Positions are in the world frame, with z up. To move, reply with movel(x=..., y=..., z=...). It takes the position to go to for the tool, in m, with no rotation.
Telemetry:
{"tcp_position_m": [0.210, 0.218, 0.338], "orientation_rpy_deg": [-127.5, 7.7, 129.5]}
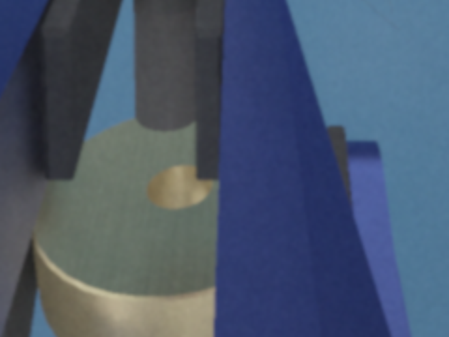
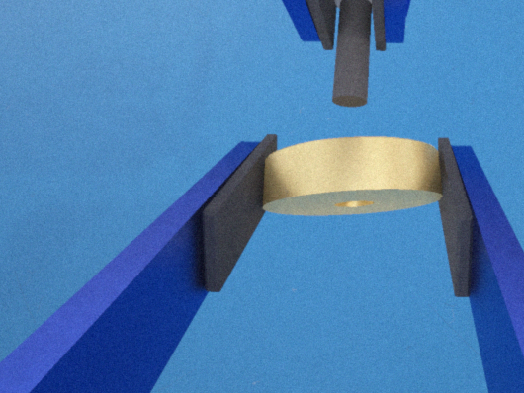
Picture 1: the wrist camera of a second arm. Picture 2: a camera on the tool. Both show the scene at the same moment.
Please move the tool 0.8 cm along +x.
movel(x=0.218, y=0.218, z=0.338)
